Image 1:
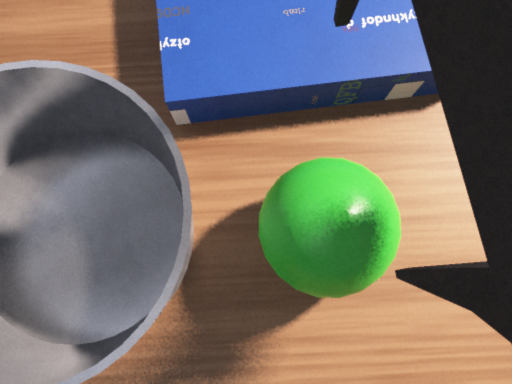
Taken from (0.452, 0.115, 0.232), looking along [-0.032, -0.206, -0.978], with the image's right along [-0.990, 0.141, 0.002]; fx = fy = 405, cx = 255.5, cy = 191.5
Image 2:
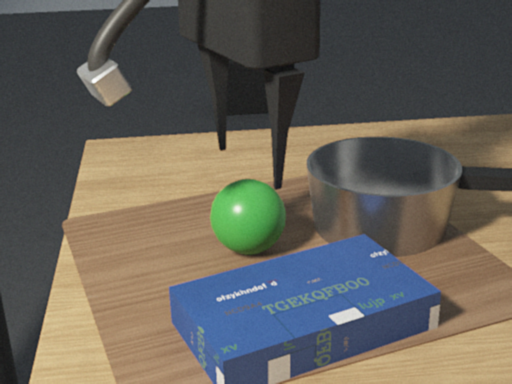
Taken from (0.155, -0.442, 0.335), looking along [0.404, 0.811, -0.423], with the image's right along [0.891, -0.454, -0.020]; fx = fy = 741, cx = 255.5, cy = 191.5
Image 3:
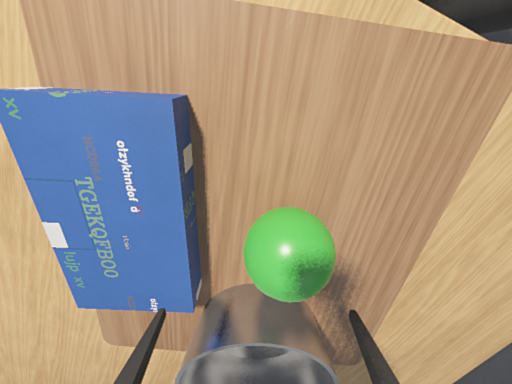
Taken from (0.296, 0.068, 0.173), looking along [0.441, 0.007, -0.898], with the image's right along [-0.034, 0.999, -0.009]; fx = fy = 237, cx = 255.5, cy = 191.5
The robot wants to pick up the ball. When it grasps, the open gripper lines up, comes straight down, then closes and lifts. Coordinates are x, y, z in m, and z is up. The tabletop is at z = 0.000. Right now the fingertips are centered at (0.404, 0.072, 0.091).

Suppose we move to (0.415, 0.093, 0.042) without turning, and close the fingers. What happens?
It's held firmly, and lifts cleanly.

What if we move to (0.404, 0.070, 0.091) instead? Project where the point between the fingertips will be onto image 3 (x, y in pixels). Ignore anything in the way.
(253, 311)

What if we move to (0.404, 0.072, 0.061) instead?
(257, 268)

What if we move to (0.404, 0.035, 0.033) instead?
(208, 239)
